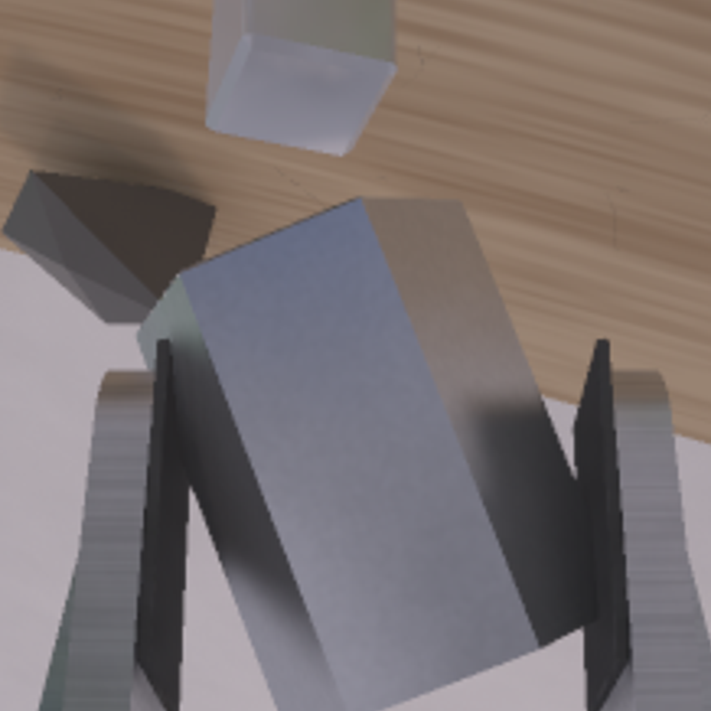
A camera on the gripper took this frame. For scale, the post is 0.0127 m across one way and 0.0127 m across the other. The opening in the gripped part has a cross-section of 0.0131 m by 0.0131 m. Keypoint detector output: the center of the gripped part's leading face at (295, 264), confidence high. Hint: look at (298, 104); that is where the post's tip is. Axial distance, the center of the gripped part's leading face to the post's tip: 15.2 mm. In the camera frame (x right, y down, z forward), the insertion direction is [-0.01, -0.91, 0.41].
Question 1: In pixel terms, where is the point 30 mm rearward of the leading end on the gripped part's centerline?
(443, 642)
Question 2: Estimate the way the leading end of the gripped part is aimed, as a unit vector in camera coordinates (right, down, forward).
[-0.36, -0.93, 0.08]
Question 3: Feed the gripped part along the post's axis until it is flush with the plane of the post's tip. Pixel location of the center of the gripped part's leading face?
(298, 104)
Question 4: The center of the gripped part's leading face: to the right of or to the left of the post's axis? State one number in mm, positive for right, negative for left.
0.0
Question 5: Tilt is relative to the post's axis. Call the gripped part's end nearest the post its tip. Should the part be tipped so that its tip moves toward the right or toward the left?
Its tip should move toward the right.
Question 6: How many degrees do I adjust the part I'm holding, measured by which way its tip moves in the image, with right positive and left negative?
22°
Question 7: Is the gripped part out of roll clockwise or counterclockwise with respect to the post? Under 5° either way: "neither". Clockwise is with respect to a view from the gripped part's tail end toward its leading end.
neither
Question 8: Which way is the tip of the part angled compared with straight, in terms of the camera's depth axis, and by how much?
Toward the camera, 18°
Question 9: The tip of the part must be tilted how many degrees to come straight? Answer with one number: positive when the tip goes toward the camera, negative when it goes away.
-18°
